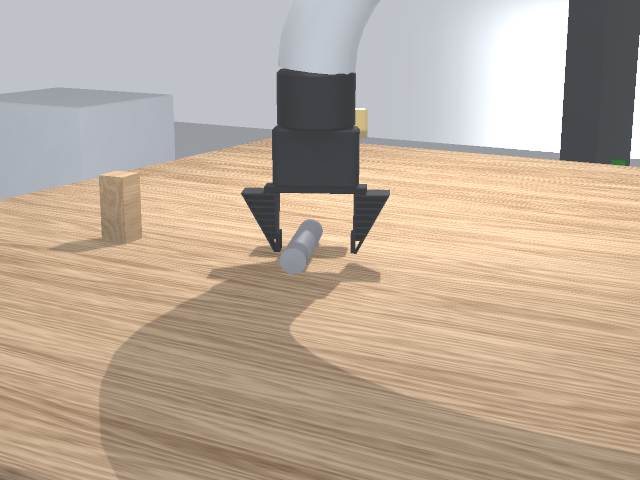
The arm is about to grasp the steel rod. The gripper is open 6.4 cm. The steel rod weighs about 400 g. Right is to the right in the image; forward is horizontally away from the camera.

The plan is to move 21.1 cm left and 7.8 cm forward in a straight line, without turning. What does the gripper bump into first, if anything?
The steel rod
